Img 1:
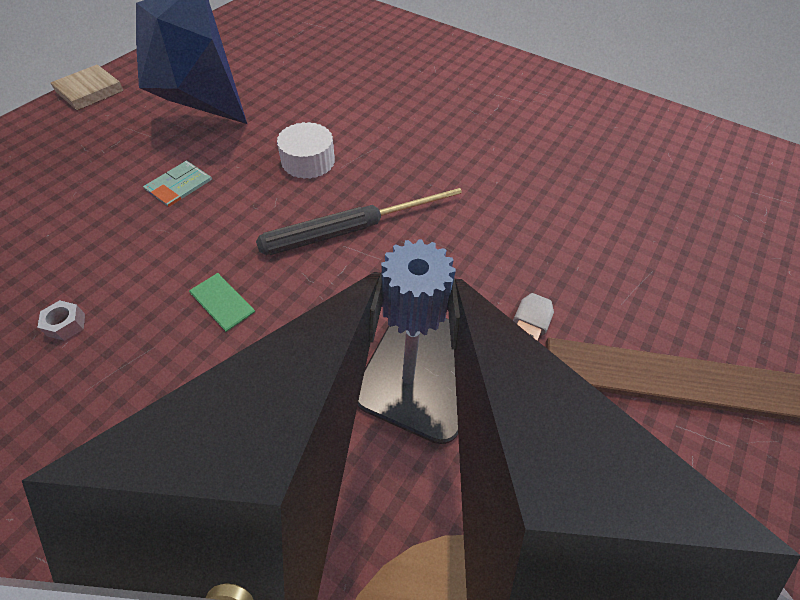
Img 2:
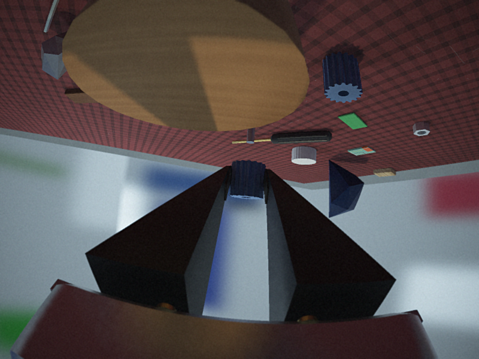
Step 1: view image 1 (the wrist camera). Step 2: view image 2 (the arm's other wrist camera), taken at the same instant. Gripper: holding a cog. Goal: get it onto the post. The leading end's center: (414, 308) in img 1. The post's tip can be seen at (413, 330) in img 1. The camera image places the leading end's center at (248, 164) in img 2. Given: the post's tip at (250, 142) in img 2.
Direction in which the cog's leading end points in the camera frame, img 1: [-0.03, 0.58, 0.82]
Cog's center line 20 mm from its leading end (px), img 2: (246, 192)
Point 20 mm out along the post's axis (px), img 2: (247, 169)
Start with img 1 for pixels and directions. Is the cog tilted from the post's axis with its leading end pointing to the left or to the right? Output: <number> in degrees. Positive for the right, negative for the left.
0
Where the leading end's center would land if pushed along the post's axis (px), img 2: (250, 142)
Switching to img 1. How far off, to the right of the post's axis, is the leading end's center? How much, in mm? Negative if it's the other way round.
0
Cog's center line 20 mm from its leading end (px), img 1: (417, 273)
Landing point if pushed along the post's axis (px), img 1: (412, 331)
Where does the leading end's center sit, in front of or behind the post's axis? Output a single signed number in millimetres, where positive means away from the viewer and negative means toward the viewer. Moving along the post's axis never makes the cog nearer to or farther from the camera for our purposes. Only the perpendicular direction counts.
0
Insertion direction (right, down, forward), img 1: [-0.03, 0.58, 0.82]
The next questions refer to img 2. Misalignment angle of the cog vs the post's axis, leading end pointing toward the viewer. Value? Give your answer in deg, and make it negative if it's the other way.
0
